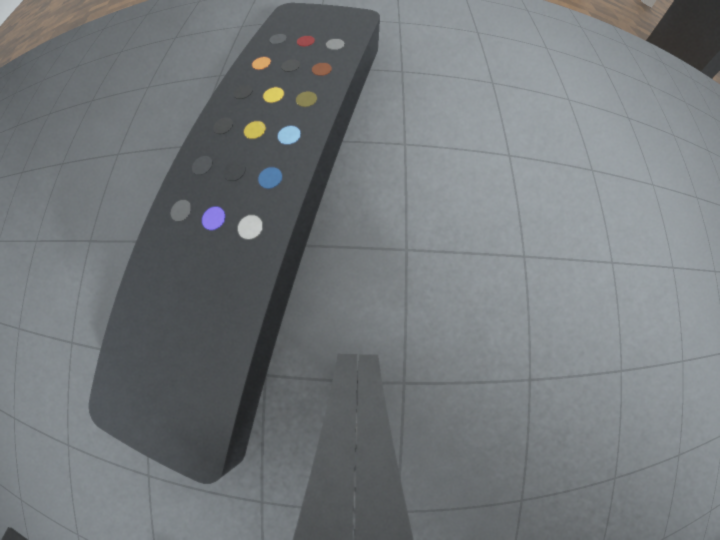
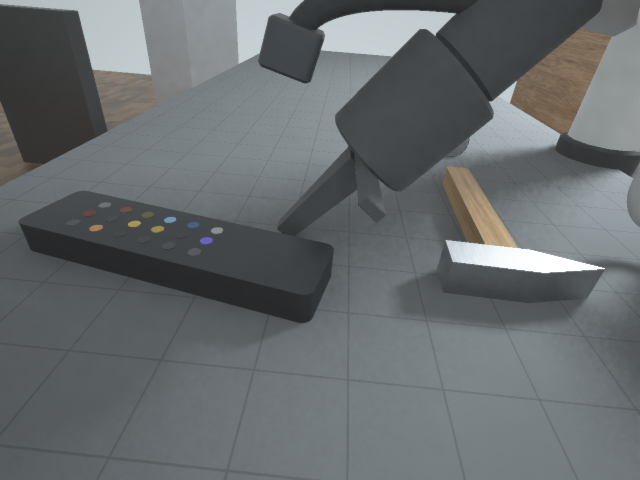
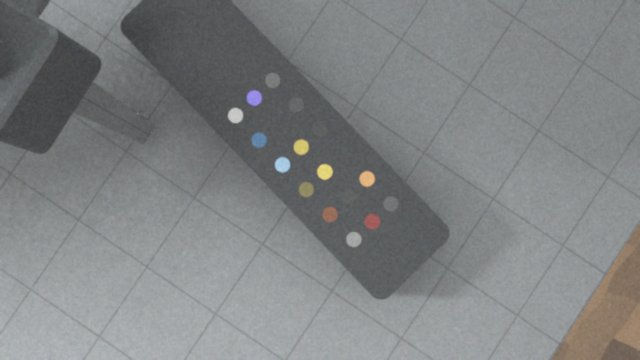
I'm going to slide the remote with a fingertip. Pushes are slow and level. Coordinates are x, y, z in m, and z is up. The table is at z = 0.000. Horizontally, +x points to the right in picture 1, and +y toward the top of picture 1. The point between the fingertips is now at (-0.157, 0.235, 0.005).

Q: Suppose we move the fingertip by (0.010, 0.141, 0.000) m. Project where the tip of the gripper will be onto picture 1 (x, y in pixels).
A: (380, 35)

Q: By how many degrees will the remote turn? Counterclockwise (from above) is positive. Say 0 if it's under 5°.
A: 0

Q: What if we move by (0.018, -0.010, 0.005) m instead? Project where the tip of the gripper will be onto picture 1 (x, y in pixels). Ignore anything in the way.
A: (424, 402)

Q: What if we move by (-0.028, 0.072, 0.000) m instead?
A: (277, 151)

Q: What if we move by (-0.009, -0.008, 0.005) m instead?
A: (325, 399)

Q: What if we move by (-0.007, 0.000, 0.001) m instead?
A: (333, 368)
